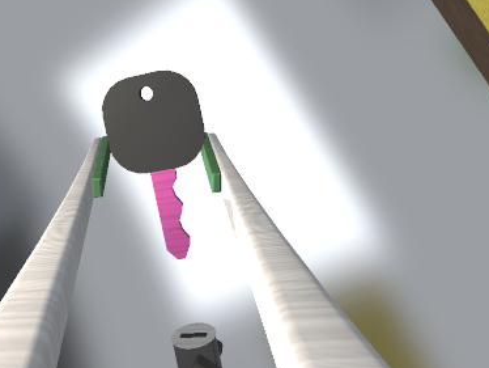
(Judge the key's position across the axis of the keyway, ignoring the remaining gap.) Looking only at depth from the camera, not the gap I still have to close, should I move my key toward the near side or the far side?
Toward the far side.
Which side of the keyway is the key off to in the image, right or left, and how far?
Right, 1 mm
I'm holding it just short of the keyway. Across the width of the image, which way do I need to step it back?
To the left.
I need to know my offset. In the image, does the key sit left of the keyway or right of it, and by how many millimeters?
Right of it, 1 mm
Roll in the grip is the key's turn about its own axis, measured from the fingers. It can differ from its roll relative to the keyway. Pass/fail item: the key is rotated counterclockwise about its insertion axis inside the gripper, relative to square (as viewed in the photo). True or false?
False
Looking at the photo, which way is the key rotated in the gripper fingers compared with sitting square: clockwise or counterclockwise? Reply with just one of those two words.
clockwise
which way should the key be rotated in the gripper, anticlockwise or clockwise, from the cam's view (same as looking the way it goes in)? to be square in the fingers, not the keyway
anticlockwise
